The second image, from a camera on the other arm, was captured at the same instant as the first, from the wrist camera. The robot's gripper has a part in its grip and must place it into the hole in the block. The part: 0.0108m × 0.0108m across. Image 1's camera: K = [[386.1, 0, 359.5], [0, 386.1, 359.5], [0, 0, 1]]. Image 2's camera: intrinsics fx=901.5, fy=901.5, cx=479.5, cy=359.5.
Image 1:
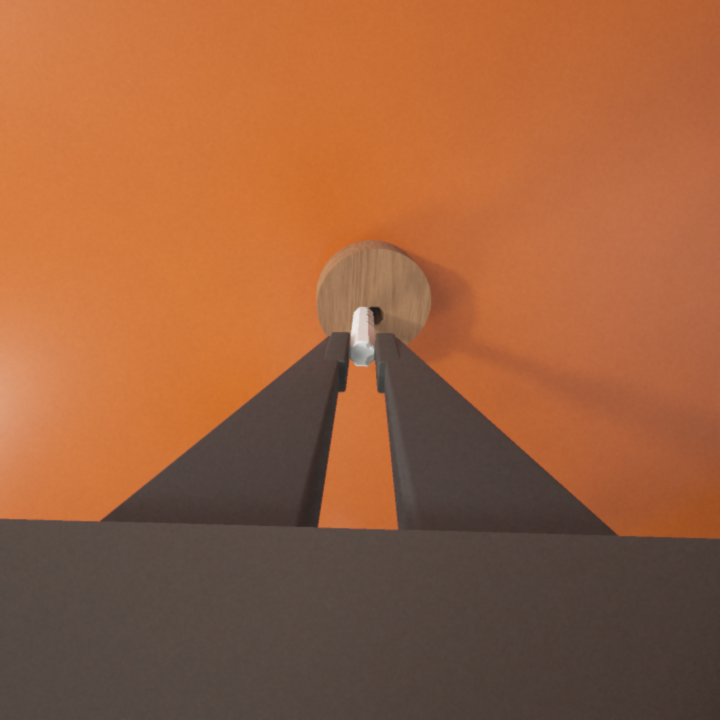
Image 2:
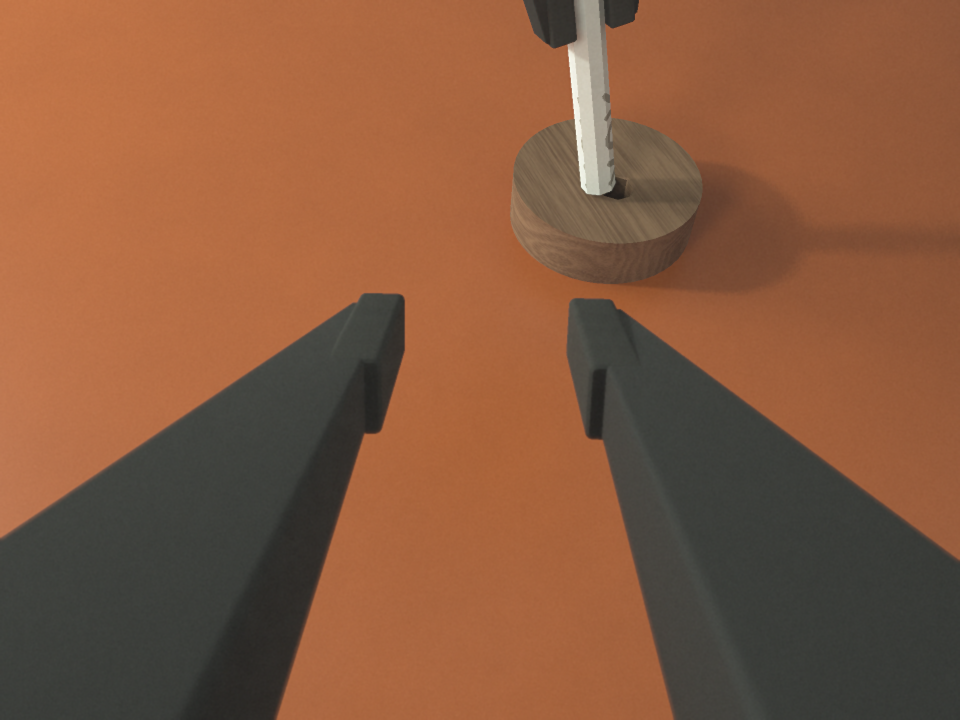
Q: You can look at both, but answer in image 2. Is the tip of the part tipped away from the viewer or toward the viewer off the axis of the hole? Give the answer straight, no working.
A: Toward
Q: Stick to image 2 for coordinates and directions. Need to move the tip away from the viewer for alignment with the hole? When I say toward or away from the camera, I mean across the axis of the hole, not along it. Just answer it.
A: Yes
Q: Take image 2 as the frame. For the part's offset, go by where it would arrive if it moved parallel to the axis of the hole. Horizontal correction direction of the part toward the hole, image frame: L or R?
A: R
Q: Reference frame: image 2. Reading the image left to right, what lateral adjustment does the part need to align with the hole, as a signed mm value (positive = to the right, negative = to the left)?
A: +5.9 mm
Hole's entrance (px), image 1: x=374, y=316
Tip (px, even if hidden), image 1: x=363, y=316
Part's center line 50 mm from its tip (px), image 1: x=362, y=340
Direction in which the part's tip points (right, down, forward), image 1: [0.01, -0.33, 0.95]
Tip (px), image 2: x=598, y=187
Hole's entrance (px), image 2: x=616, y=186
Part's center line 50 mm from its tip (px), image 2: x=587, y=50
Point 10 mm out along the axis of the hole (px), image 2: x=620, y=164
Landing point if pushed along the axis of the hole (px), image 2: x=597, y=189
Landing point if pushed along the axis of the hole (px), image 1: x=363, y=315
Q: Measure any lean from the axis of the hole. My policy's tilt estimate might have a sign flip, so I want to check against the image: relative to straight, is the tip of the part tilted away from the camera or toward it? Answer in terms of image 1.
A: The tip is tilted away from the camera.
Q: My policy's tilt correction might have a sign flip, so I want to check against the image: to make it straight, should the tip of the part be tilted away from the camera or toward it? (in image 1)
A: The tip should be tilted toward the camera.
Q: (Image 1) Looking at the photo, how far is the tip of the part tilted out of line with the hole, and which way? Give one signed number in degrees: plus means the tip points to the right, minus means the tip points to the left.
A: 3°
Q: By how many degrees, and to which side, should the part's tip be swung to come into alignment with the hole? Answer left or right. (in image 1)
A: 3 degrees, left
